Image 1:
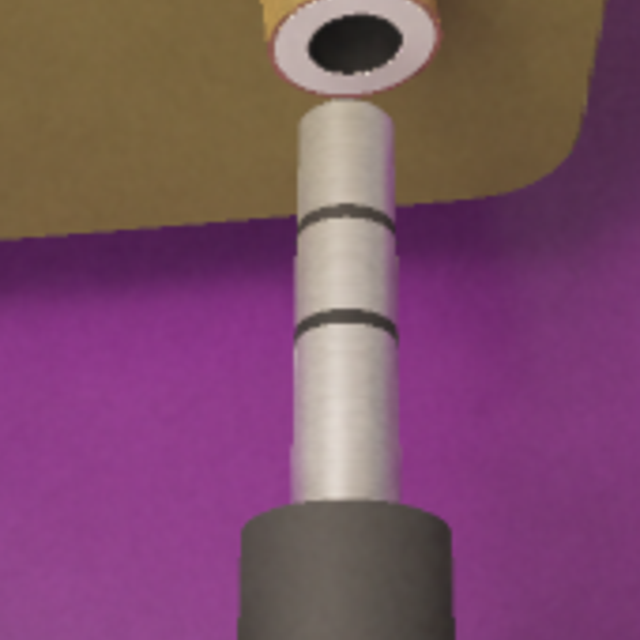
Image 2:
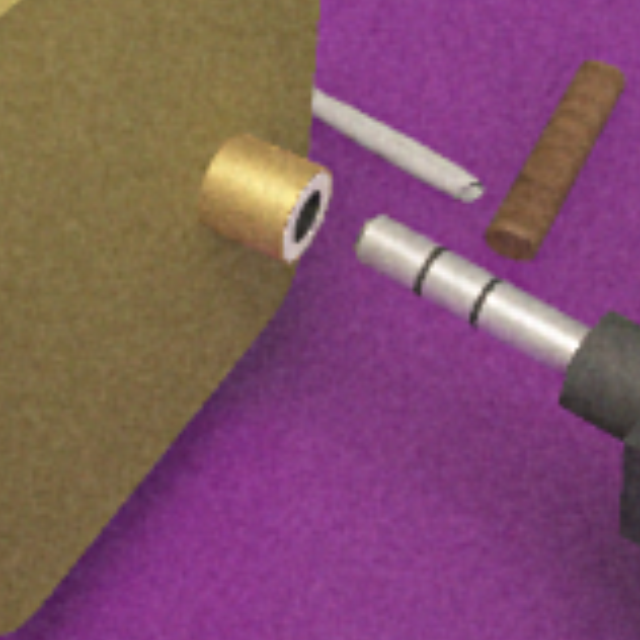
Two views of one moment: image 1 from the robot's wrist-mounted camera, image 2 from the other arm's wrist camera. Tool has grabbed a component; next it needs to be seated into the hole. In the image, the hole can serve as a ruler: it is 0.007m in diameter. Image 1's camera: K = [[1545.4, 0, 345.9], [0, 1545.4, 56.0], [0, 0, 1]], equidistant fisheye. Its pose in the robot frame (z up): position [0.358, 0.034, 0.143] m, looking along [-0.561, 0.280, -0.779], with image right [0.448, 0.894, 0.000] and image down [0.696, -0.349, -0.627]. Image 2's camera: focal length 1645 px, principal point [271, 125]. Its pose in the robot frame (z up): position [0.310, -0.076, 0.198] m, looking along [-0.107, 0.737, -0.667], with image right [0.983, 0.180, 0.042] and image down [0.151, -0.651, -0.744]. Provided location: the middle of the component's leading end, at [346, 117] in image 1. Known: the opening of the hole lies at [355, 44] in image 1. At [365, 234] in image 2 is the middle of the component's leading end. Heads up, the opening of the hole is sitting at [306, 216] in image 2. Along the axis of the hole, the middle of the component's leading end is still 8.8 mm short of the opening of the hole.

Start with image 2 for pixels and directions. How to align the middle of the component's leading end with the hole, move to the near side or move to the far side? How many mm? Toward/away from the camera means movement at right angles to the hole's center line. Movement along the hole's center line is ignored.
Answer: far side, 3.3 mm
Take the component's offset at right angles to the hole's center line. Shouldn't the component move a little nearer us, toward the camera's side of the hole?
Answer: No
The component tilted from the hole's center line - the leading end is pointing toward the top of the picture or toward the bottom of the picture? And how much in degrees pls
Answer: up, 5°
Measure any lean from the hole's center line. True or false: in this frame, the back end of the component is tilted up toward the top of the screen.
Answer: False
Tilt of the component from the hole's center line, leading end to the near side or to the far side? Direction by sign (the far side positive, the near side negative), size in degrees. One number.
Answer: 4
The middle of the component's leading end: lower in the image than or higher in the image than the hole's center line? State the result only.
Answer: higher
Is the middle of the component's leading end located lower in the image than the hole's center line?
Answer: no
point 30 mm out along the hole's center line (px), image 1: [409, 418]
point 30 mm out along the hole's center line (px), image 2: [530, 316]
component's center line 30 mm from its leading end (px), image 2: [587, 358]
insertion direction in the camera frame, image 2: [-0.86, -0.37, 0.36]
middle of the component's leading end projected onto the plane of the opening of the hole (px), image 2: [301, 206]
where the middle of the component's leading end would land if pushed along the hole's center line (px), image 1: [332, 19]
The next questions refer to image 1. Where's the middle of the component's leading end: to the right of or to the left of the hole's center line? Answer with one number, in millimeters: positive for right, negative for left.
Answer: -1.3
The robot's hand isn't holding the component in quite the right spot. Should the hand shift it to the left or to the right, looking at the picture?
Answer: It should shift it to the right.
